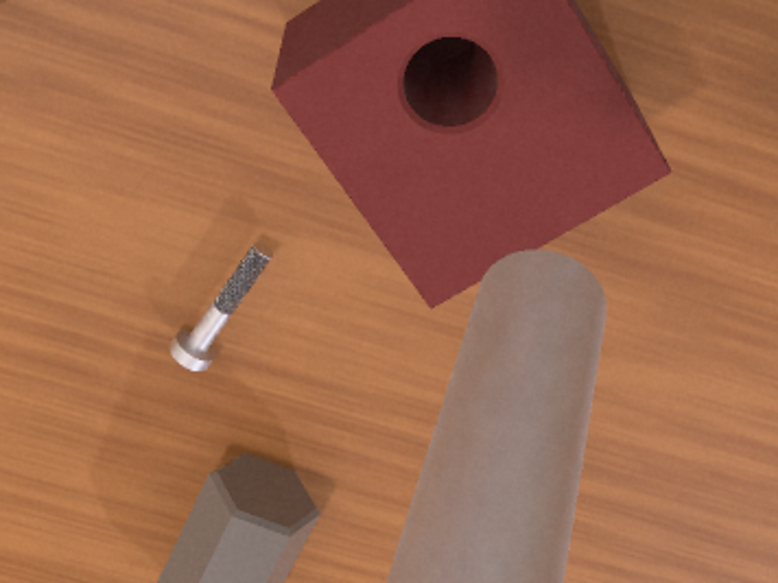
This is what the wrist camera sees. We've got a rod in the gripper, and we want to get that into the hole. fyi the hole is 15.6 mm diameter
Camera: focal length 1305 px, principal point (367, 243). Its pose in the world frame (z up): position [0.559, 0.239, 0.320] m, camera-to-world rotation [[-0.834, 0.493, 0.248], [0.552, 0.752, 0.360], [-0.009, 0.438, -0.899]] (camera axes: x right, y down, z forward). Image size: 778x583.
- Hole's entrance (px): (450, 84)
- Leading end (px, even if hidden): (543, 295)
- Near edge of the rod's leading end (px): (535, 255)
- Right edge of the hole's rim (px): (497, 74)
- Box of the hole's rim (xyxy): [403, 38, 498, 128]
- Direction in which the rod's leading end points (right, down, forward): [0.24, -0.51, 0.83]
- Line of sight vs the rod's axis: 33.8°
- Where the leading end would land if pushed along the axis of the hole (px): (497, 101)
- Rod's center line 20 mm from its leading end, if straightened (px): (565, 385)
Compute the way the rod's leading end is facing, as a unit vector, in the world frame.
[-0.25, 0.05, -0.97]
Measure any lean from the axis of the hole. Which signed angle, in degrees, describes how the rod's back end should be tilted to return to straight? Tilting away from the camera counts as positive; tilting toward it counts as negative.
-2.6°
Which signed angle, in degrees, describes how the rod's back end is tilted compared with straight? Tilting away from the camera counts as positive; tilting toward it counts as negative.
+2.6°
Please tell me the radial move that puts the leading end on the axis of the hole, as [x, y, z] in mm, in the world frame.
[4.8, -6.8, 0.0]
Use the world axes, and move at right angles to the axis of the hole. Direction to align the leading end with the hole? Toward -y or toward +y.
-y
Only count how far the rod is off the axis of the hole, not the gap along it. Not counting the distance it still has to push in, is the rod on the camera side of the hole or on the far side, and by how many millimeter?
On the far side, 4.6 mm.
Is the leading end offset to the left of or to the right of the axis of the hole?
Right
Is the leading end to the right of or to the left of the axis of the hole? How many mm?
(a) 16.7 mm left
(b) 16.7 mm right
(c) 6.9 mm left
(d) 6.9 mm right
d
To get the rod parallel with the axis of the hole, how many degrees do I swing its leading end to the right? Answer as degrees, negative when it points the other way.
-14.3
